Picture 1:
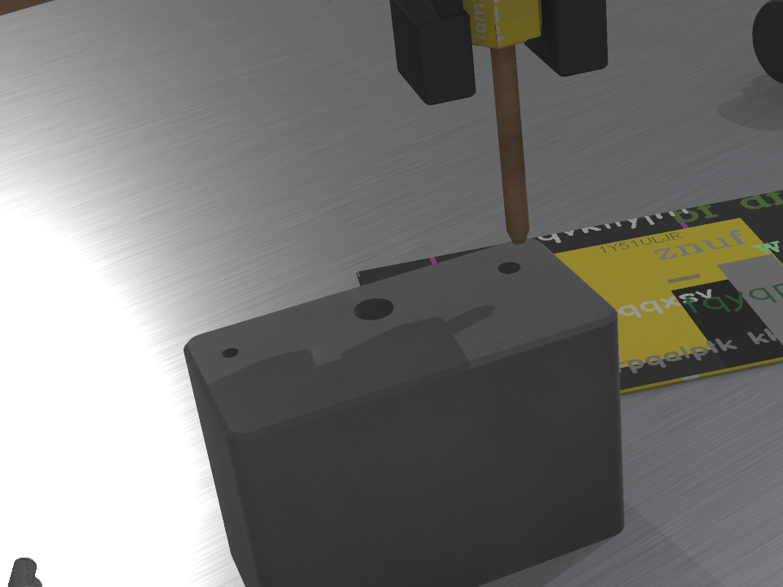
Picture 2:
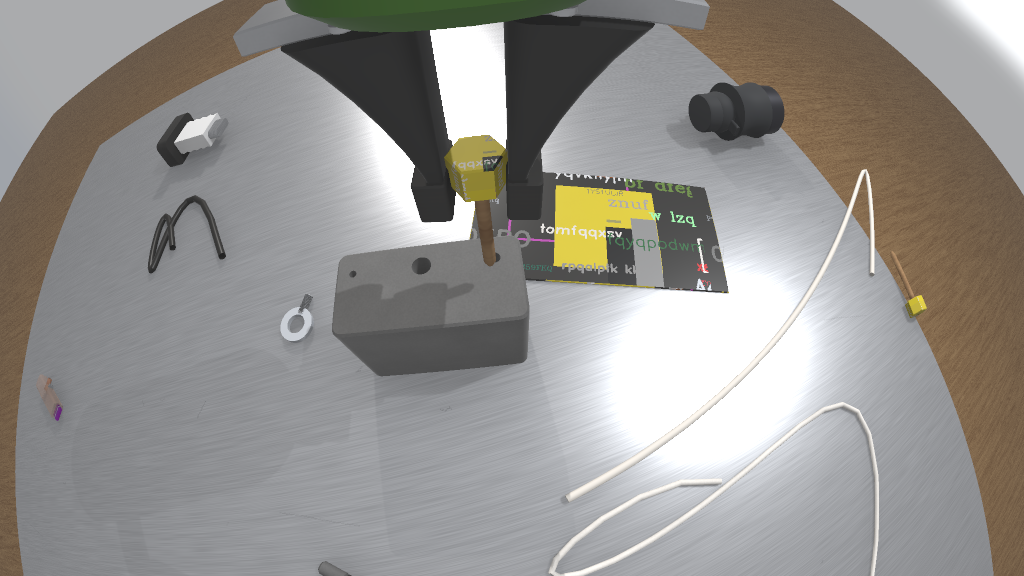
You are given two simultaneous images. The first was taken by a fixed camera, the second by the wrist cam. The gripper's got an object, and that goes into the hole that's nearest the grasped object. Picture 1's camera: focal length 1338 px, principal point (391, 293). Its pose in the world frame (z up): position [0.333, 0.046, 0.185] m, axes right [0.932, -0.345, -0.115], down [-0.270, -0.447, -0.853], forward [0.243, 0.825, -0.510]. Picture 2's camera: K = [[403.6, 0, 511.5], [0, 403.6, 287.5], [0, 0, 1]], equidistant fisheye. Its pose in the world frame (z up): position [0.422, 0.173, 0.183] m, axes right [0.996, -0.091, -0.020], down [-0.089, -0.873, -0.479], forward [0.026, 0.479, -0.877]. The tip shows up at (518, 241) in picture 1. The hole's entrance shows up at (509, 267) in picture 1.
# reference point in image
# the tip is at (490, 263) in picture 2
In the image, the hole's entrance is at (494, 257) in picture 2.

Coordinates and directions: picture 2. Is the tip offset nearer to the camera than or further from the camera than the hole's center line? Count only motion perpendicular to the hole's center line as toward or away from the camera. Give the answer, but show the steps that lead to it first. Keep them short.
Picture 2: tip at (490, 263), hole at (494, 257)
Picture 1: tip at (518, 241), hole at (509, 267)
Let g be the gap along the axis, d the offset away from picture 2's camera, and s the offset to the right in picture 2
s ≈ -1.8 mm
In picture 2 it looks -1.9 mm out along the axis: 0.55 g + 0.84 d + 0.01 s = -1.9
In picture 1 it looks 4.8 mm out along the axis: 0.87 g + 0.46 d + 0.2 s = 4.8
Solving: g = 10.9 mm, d = -9.4 mm
Final answer: Nearer
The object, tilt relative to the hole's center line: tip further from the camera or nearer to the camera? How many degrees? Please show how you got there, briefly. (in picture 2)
If it were straight, the object would be seen about 32° from end-on
It's seen about 32° from end-on
Its top leans 32 - 32 = 0°
Final answer: 0°
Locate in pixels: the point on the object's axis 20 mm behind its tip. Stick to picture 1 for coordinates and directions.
(510, 144)
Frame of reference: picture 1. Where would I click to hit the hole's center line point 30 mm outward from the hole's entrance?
(497, 129)
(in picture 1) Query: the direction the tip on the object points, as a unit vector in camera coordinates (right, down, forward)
[0.12, 0.85, 0.51]
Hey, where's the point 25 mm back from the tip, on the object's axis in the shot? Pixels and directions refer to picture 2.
(484, 219)
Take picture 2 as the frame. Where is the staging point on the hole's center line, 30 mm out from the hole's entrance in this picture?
(489, 207)
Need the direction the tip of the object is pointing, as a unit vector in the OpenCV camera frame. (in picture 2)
[0.03, 0.48, 0.88]
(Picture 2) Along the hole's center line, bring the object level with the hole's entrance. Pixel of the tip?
(492, 279)
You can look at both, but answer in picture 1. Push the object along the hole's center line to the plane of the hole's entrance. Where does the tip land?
(522, 291)
